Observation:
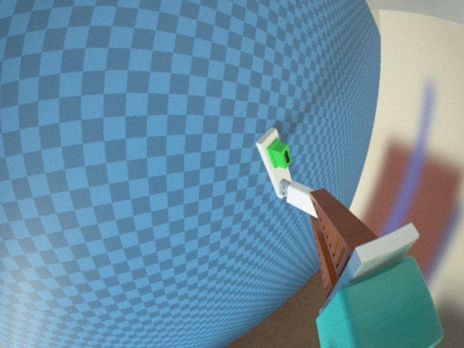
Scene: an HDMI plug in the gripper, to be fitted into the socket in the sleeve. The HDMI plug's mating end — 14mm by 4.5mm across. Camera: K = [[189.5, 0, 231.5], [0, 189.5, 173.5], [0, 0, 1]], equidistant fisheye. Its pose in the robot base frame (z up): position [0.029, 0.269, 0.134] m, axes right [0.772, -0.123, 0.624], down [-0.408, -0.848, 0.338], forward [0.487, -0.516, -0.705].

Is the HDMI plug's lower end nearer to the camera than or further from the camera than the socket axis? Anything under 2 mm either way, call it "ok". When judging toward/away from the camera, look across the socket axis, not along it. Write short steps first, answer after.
Tip at (281, 186), socket at (286, 157)
Gap along the axis ≈ 11.6 mm
Pushed straight in, it lands at (269, 181)
Its miss has a component of 6.5 px nearer to the camera
Scale that way ≈ 0.64 px/mm
Offset = 6.5 / 0.64 = 10.2 mm
=> nearer
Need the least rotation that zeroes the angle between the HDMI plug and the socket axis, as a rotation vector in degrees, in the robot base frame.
[-2, -2, 0]
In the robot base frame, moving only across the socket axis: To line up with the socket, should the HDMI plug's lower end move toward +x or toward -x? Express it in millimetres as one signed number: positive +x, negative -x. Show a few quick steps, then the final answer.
Move toward the bottom of the picture ≈ -24.1 mm, along [-0.60, -0.80, 0.00]
Move further from the camera ≈ 10.1 mm, along [0.80, -0.60, 0.00]
x: -24.1 × -0.6 + 10.1 × 0.8 = 22.5 mm
=> 22.5
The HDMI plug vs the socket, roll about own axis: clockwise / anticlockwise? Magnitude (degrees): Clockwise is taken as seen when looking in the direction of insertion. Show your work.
Across its tip, its midline runs from (280, 193) to (281, 179)
Matched to the socket, that would run from (282, 191) to (279, 181)
So it's rolled about 21° clockwise
=> 21° clockwise
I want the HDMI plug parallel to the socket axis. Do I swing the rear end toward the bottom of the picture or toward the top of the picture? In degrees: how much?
0°
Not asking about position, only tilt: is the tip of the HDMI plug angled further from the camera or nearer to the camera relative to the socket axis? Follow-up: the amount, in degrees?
2° nearer
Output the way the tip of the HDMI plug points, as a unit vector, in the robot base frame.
[-0.03, 0.03, -1.00]
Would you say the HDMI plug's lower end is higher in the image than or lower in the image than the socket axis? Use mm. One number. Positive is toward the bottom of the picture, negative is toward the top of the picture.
24.1
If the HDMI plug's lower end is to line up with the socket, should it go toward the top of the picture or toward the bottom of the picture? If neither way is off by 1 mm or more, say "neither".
up
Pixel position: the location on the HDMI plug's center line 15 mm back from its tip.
(296, 194)
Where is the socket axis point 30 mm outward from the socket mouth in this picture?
(317, 168)
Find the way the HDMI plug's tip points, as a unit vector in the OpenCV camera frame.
[-0.65, -0.35, 0.68]
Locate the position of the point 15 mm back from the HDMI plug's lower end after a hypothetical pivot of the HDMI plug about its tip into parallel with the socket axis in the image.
(296, 194)
